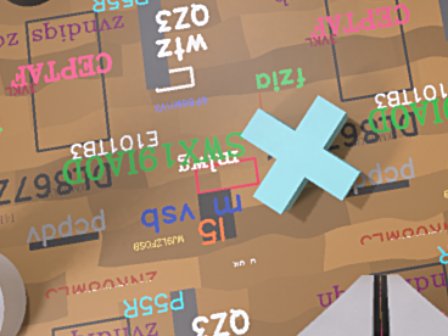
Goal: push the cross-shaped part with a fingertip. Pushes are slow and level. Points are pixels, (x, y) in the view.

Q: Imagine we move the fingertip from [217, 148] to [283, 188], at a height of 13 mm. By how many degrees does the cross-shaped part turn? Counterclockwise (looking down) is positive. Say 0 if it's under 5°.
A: 26

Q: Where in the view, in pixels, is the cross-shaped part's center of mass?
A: [303, 154]

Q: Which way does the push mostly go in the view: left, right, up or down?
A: right
